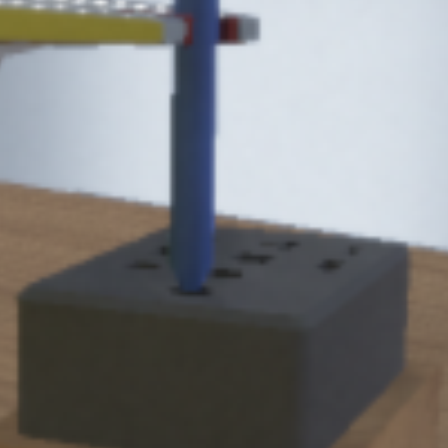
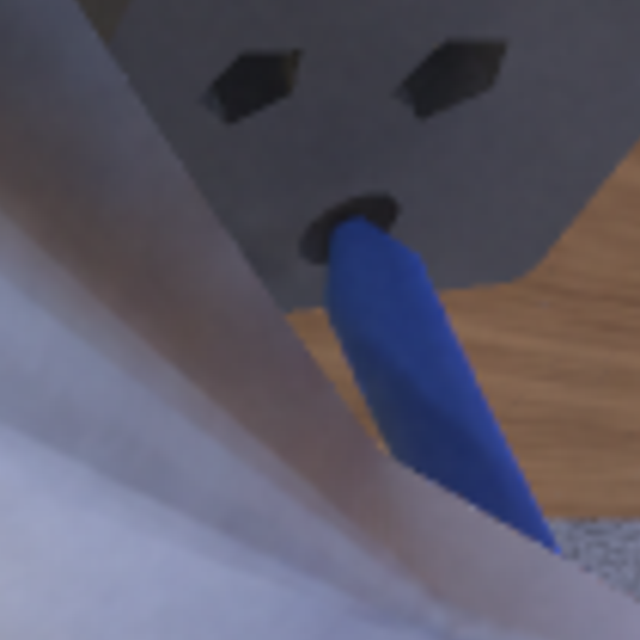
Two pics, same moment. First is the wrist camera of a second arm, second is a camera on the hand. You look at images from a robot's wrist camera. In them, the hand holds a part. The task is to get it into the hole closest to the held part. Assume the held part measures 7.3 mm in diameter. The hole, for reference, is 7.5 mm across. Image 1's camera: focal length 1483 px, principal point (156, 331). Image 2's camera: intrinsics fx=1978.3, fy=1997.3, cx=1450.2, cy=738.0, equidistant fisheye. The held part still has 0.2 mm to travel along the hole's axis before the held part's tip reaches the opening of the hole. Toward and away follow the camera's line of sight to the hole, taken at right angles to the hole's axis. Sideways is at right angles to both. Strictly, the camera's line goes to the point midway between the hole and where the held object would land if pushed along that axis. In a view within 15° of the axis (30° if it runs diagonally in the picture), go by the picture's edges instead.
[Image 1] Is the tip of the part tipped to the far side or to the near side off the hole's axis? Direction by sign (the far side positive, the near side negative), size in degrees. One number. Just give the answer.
0
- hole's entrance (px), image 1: (190, 290)
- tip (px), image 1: (190, 289)
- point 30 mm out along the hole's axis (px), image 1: (194, 106)
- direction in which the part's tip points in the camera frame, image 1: [-0.01, 0.97, 0.24]
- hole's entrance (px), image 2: (348, 229)
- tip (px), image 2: (348, 230)
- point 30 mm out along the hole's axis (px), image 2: (531, 616)
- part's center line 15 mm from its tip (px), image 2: (433, 417)
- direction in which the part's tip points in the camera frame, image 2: [-0.52, -0.86, 0.00]
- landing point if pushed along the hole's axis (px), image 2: (347, 229)
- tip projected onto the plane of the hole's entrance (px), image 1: (190, 290)
